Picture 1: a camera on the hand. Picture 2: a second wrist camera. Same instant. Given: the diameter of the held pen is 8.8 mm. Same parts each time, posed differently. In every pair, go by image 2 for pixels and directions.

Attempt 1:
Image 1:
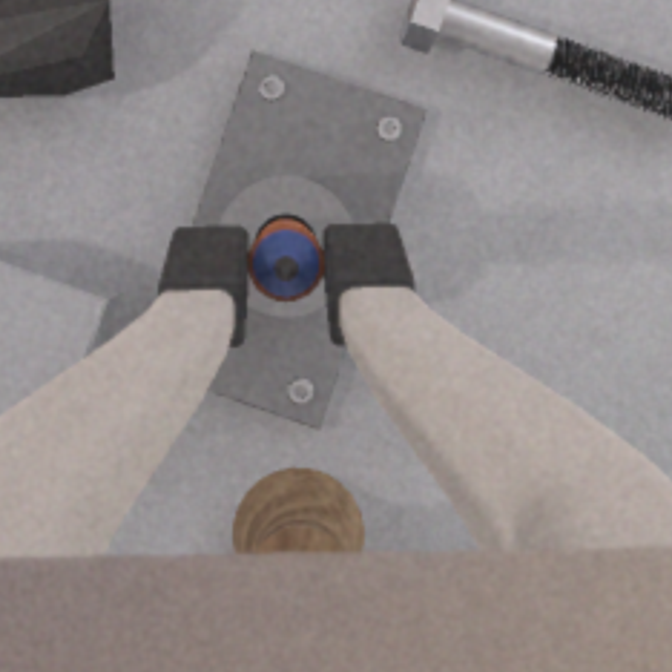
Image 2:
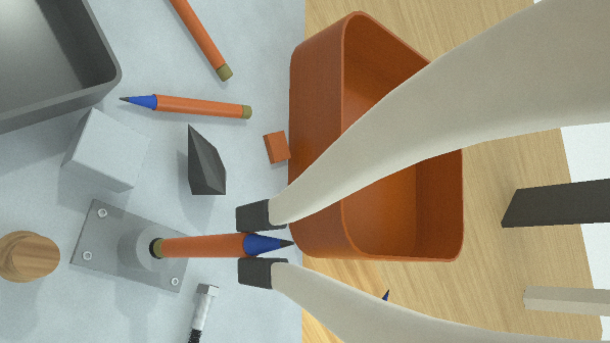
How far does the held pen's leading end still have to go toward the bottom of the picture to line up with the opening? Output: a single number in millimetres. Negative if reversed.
0.0
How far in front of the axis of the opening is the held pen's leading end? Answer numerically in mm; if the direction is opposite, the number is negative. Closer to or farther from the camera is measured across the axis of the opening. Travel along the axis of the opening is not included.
0.0
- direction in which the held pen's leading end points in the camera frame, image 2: [-0.64, 0.05, 0.77]

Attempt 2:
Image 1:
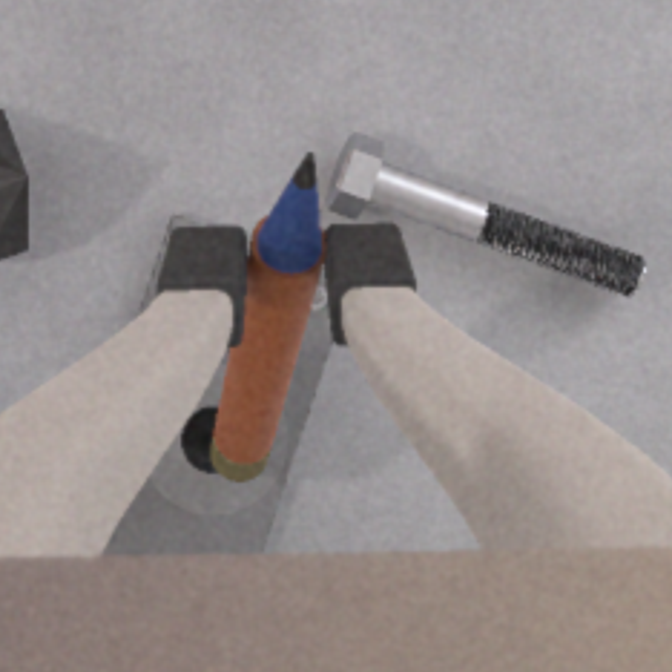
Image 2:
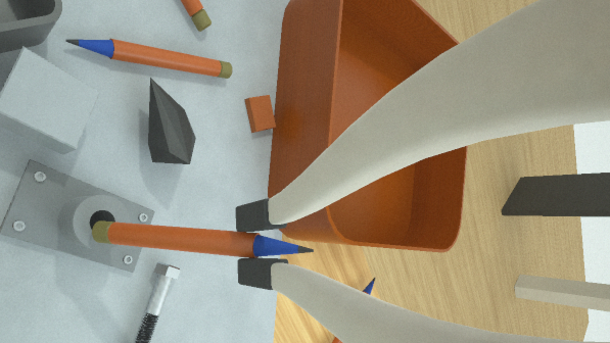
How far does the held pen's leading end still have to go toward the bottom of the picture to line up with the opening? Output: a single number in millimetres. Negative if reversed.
-3.8
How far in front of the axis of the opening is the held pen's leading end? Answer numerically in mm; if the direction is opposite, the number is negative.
+1.8
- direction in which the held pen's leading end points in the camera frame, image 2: [-0.93, -0.07, 0.35]

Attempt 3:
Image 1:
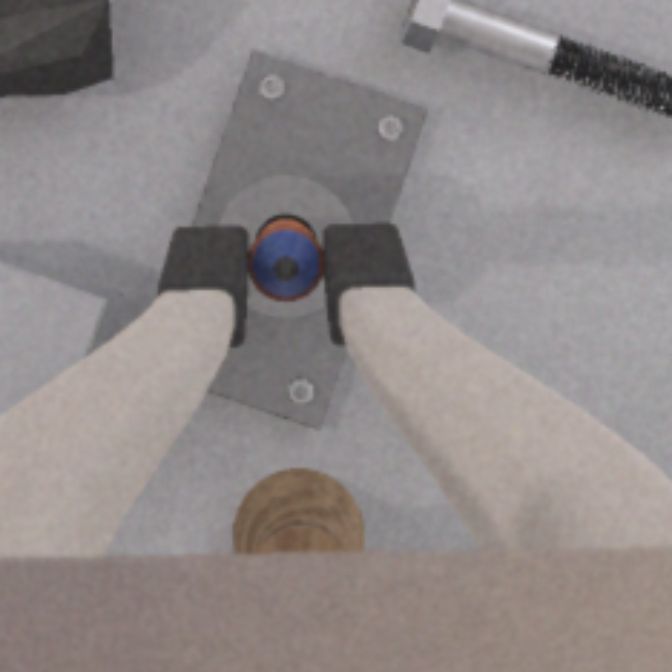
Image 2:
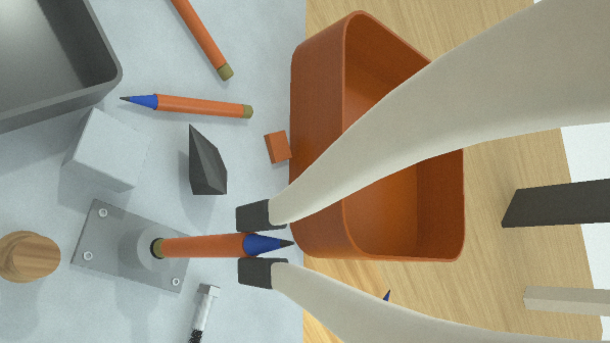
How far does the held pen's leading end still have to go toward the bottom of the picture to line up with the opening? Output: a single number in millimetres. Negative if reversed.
0.0
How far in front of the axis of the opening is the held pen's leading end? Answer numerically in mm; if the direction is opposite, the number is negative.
0.0
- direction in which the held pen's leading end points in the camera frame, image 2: [-0.64, 0.05, 0.77]

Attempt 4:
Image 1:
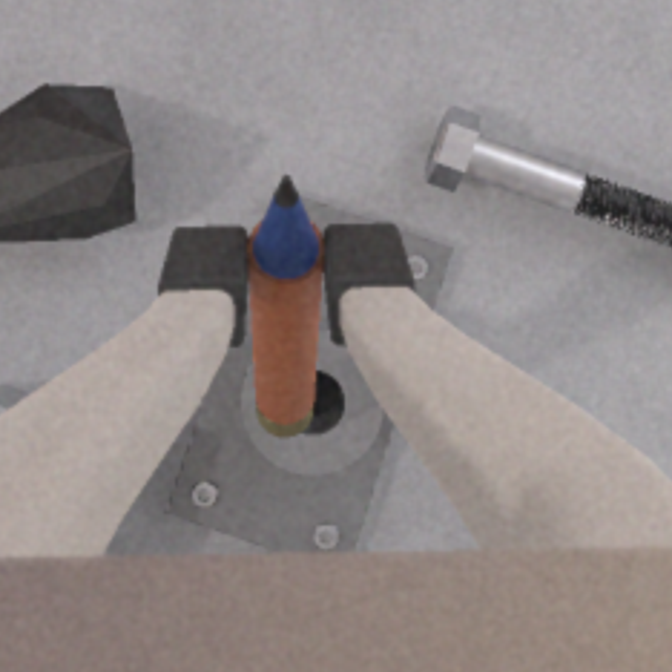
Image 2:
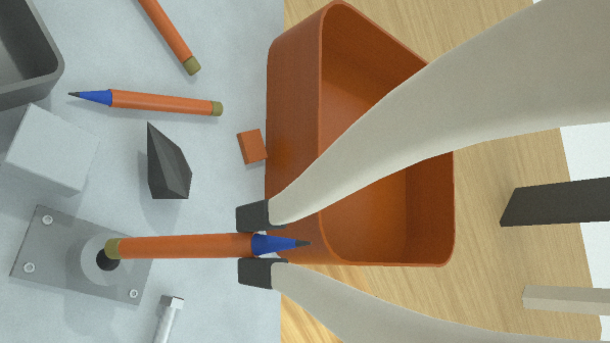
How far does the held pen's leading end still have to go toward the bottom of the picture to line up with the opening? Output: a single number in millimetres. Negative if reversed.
+4.4
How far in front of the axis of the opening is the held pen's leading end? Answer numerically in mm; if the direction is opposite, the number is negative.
+0.7
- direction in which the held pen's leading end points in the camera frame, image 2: [-0.89, 0.04, 0.45]

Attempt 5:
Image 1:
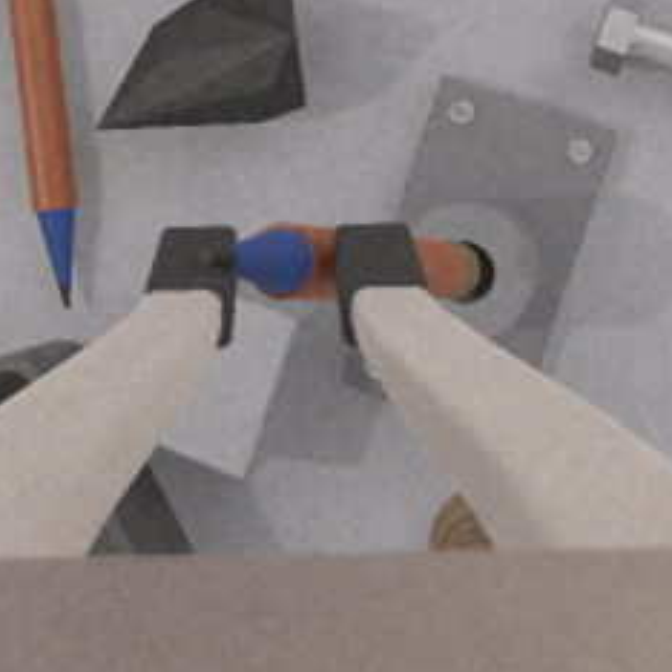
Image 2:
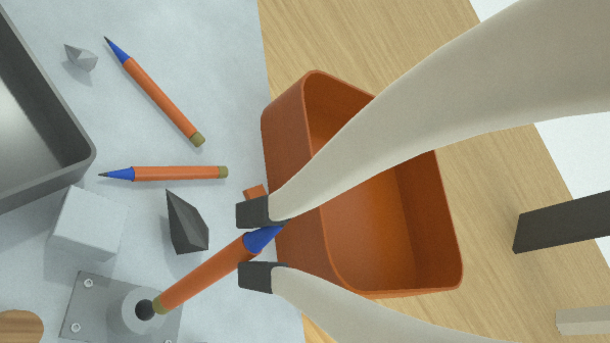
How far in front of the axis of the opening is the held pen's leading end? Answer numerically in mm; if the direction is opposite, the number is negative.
-1.4
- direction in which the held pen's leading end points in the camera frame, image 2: [-0.62, 0.44, 0.65]

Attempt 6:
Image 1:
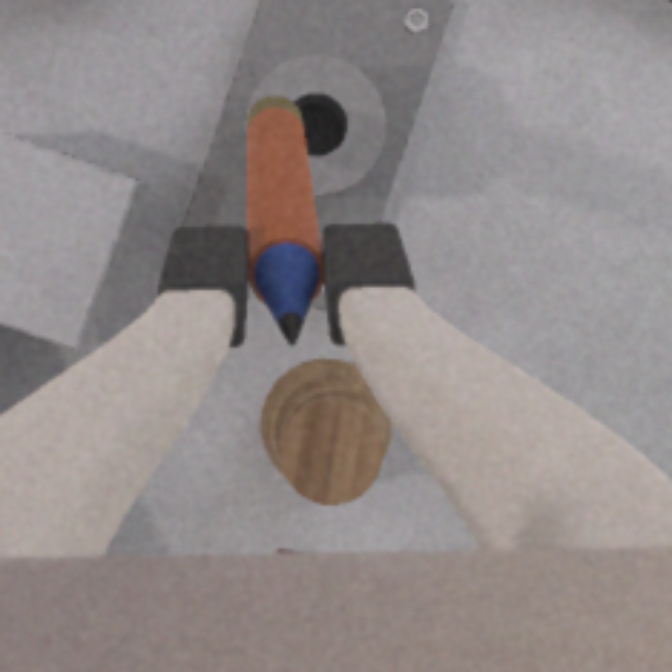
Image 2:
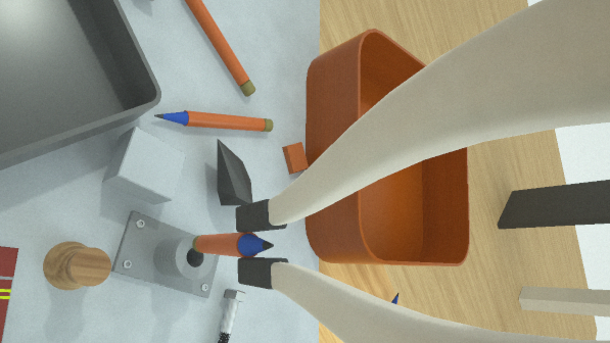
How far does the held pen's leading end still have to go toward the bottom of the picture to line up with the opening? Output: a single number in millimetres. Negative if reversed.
+6.7
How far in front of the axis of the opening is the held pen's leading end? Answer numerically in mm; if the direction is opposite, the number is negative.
-0.3
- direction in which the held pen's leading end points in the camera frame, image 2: [-0.37, 0.02, 0.93]
